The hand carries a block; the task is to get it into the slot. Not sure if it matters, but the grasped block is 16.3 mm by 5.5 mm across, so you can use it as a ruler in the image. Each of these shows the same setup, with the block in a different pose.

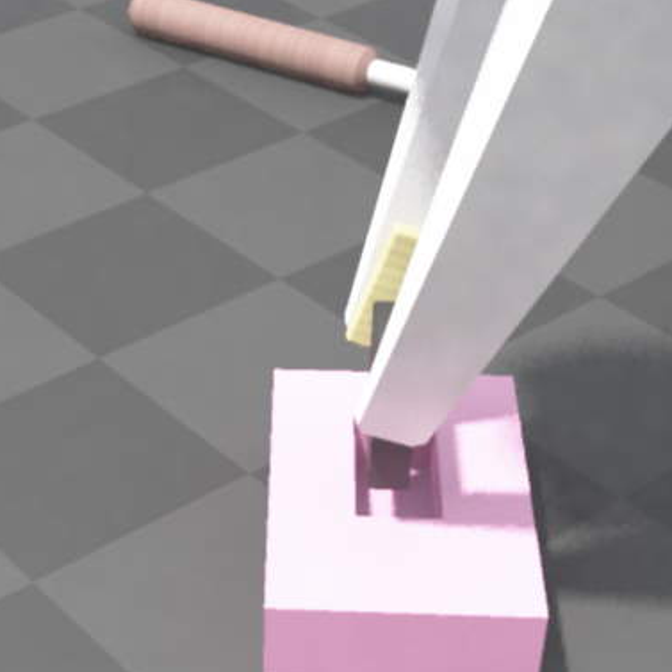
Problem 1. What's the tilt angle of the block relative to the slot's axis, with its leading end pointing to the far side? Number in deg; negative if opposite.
0

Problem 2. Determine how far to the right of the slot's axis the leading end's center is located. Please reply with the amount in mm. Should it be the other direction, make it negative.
-1.4

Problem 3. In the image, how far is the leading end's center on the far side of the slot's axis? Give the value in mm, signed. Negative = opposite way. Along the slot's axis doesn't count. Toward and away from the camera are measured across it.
-2.3

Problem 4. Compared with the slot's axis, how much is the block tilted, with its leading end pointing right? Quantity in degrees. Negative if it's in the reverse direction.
0

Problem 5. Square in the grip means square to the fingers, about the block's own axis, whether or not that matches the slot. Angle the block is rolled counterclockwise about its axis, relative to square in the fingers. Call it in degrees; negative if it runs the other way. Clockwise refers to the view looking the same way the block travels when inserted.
-3

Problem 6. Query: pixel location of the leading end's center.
[386, 455]

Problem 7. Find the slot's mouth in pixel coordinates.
[396, 465]

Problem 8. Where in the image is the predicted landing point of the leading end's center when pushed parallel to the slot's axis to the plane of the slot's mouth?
[385, 474]

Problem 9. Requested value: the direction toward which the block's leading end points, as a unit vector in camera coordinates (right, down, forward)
[0.02, 0.78, 0.63]

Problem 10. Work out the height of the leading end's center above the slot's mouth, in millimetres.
3.4 mm

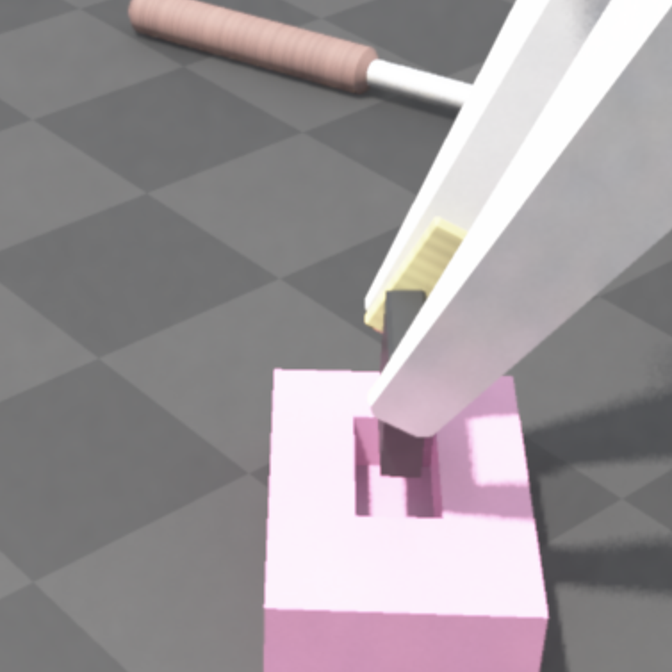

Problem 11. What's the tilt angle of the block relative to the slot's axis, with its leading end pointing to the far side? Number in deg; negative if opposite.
0

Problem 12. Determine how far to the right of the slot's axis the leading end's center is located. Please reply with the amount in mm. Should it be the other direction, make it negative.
0.0

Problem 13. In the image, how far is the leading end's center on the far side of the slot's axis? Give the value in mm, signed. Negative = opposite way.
0.0

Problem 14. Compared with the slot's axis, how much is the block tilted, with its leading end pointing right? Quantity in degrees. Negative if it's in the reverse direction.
0

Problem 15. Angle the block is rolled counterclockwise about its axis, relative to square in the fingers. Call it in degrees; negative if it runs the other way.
0

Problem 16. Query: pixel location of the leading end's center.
[398, 443]

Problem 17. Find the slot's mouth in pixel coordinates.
[396, 465]

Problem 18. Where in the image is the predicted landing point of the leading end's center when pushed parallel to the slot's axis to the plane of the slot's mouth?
[396, 465]

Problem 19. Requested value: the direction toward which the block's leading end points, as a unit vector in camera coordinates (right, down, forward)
[0.01, 0.78, 0.63]

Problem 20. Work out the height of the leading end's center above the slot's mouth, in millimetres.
3.9 mm

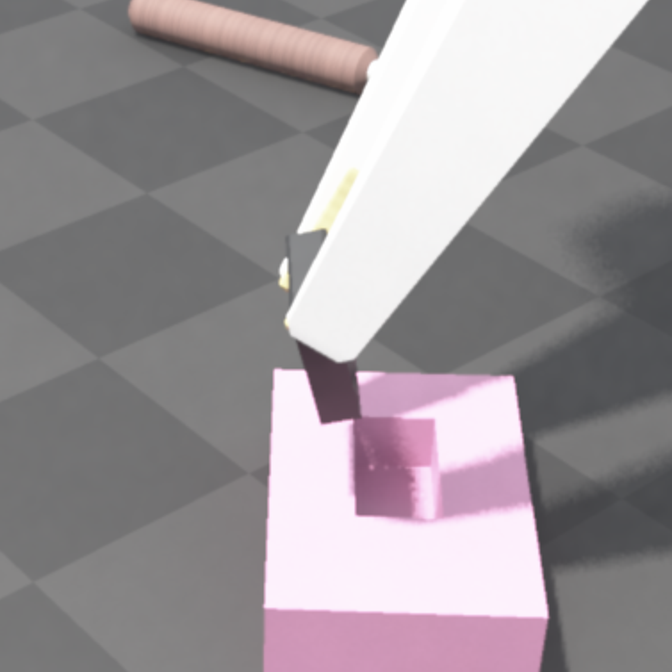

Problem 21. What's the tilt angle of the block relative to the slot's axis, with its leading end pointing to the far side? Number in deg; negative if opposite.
+10

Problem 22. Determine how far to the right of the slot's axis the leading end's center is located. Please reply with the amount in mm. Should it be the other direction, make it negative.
-8.7

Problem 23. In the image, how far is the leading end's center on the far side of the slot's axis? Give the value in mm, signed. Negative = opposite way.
-1.4

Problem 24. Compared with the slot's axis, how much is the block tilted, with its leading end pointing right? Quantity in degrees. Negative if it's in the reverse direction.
+13

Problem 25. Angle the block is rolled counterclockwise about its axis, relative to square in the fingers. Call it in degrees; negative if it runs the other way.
-7

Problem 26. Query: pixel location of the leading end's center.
[338, 382]

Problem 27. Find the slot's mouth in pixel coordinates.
[396, 465]

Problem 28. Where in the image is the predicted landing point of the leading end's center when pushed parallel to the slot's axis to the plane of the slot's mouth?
[334, 467]

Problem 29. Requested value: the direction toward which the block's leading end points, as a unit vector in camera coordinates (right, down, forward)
[0.25, 0.66, 0.71]

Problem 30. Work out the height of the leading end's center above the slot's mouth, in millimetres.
14.7 mm

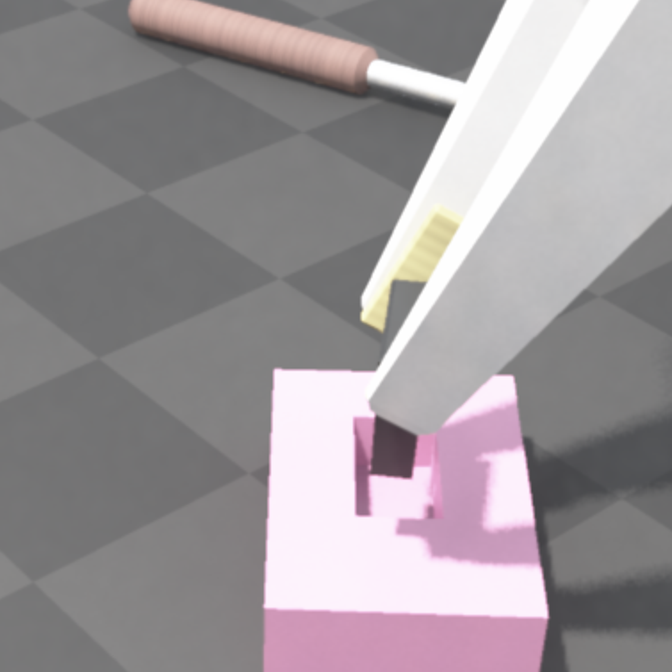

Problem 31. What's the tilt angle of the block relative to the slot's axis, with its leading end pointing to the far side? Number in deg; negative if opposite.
+6

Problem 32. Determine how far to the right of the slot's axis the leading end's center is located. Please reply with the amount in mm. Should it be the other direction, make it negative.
-0.2

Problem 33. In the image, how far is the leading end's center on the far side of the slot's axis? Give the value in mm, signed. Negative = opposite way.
-9.0

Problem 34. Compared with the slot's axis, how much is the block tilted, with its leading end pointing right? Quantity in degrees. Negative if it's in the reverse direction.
0

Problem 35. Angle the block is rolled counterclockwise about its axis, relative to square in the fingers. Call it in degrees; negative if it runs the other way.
-7

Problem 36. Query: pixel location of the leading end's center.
[396, 438]

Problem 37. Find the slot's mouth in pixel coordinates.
[396, 465]

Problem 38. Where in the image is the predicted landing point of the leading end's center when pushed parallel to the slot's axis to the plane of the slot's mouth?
[391, 506]

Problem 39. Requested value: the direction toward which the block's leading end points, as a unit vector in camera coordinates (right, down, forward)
[0.02, 0.71, 0.70]

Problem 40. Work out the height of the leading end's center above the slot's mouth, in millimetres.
11.6 mm
